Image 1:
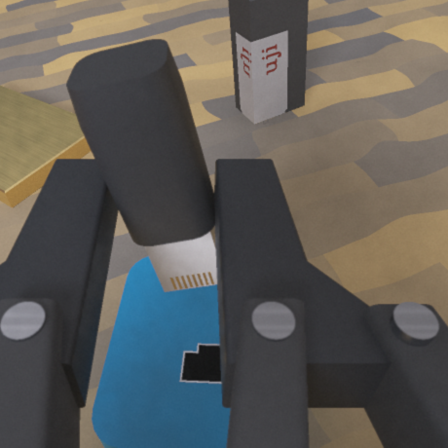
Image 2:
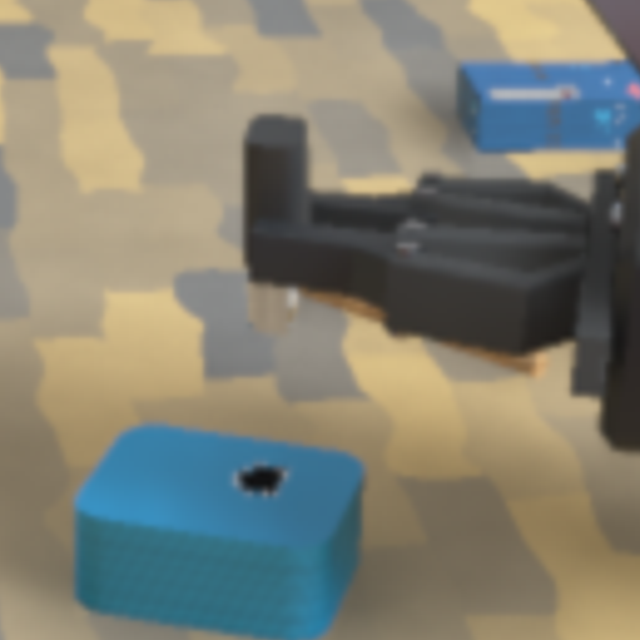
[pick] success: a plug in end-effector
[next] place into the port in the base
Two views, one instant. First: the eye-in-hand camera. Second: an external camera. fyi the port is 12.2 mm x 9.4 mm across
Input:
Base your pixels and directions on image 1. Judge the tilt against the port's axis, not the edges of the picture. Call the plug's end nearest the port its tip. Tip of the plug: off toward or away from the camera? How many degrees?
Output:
Toward, 2°

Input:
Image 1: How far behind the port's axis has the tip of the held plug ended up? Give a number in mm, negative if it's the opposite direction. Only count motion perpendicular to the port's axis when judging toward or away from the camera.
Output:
-1.4

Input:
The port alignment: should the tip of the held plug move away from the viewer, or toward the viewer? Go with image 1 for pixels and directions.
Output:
away

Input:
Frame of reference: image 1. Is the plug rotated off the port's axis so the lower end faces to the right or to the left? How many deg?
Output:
6 degrees right

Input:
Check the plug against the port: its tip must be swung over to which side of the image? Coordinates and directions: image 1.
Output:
Left

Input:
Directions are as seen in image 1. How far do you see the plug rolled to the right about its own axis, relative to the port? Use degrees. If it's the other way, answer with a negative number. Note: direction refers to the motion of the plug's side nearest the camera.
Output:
6
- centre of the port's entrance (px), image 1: x=208, y=367
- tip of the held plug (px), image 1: x=195, y=274
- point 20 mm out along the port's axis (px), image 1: x=198, y=319
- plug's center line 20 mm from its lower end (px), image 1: x=166, y=196
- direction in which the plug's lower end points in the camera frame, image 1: [0.23, 0.75, 0.62]
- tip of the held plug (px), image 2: x=276, y=320
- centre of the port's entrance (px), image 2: x=264, y=480
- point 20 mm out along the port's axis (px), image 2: x=267, y=395
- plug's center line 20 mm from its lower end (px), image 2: x=276, y=235
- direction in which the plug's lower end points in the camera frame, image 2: [-0.01, 0.87, 0.48]
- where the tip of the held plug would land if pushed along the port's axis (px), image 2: x=270, y=478
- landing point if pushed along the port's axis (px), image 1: x=213, y=371
